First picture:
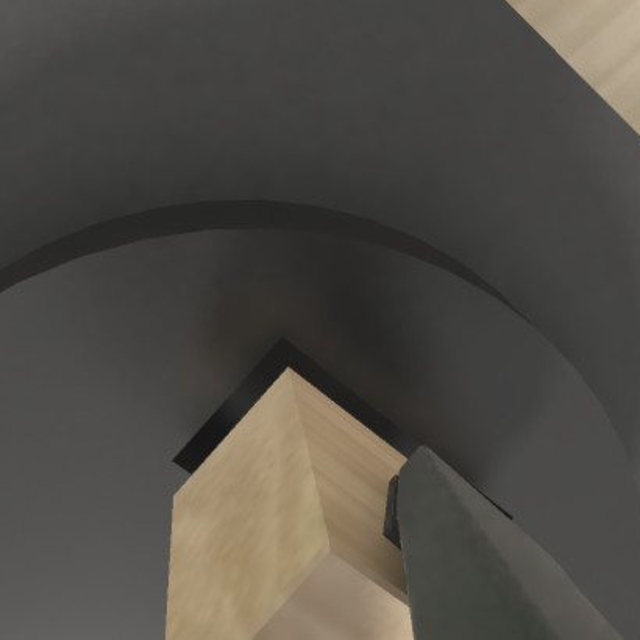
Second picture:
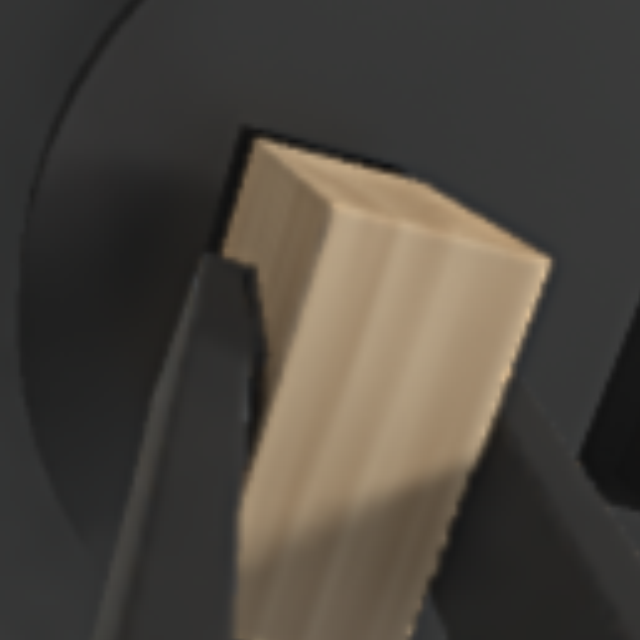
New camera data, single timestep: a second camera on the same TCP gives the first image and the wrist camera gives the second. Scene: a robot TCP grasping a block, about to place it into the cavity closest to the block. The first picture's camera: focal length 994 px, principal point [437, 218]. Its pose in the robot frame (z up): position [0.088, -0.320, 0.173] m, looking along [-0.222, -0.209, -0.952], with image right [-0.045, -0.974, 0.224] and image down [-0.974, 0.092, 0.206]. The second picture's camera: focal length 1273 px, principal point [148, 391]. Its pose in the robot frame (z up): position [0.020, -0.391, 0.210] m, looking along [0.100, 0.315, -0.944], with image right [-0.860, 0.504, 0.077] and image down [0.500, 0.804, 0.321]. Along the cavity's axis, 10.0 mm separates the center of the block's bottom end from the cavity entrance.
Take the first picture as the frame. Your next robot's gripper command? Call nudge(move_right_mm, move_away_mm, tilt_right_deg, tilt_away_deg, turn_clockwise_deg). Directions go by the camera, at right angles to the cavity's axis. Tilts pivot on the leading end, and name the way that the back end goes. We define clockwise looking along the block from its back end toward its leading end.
nudge(0.1, 0.0, 0, 0, 0)
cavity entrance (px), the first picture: [350, 490]
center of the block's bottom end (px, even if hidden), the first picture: [360, 524]
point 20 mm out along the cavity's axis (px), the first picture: [372, 562]
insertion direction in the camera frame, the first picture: [-0.22, -0.21, 0.95]
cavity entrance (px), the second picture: [272, 310]
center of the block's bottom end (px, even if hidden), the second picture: [286, 330]
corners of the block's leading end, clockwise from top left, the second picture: [258, 144], [416, 186], [311, 499], [163, 466]
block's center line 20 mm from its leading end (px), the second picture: [316, 377]
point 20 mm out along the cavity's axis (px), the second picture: [299, 352]
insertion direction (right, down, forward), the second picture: [-0.08, -0.32, 0.94]
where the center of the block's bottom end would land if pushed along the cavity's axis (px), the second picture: [273, 311]
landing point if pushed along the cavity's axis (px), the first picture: [350, 490]
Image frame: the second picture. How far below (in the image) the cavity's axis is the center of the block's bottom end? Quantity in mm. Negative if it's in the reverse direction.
0.0
